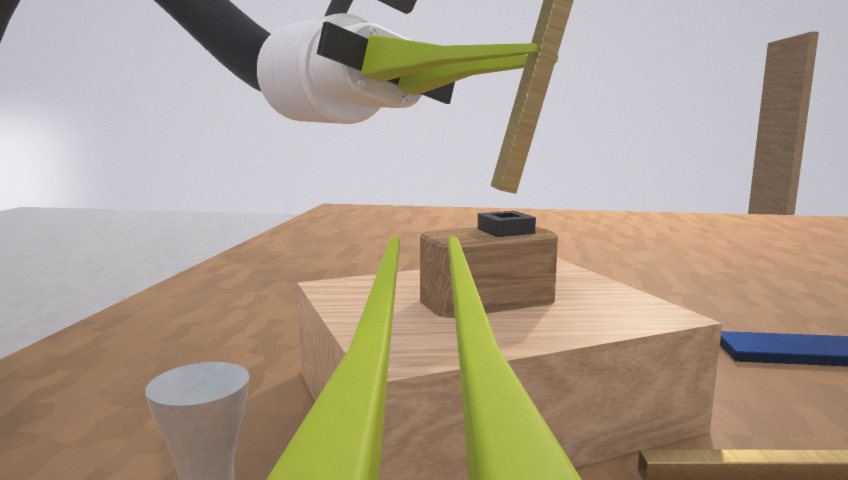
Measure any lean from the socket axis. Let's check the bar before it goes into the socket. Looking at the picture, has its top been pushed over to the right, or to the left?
Right
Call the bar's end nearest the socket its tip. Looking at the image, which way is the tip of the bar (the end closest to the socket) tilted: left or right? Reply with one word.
left
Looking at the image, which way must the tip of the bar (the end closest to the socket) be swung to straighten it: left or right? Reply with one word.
right
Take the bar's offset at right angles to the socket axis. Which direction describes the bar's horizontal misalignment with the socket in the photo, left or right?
Left
